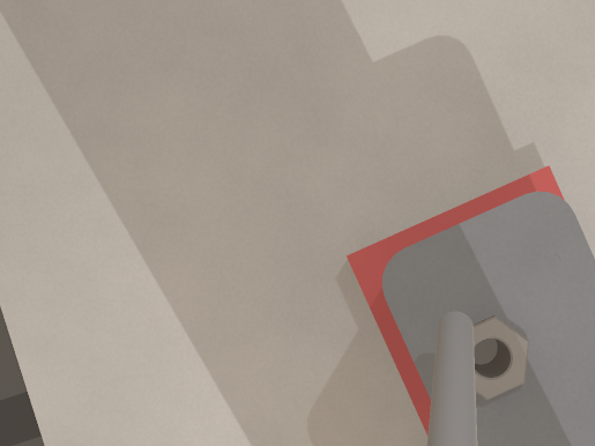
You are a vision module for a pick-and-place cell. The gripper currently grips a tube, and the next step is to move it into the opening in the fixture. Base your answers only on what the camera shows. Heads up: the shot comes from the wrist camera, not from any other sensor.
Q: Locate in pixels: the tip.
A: [455, 328]

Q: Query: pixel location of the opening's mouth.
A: [491, 358]

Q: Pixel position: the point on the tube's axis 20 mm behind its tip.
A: [454, 370]

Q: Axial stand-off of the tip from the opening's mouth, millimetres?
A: Unclear when looking along the axis: roughly 1 to 17 mm. A side view would help.

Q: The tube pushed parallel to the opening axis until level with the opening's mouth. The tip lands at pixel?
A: [454, 326]

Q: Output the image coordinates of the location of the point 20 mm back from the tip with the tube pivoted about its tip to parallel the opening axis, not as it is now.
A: [460, 334]

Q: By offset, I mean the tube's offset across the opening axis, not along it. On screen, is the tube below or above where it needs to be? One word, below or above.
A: above

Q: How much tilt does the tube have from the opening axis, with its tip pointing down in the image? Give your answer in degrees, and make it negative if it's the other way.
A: -18

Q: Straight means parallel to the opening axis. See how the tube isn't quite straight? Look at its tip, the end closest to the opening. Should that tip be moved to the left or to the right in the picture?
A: Left

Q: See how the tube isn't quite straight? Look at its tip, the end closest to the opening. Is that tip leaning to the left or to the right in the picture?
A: Right

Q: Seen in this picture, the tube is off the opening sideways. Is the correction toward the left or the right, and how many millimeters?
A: Toward the right, 8 mm
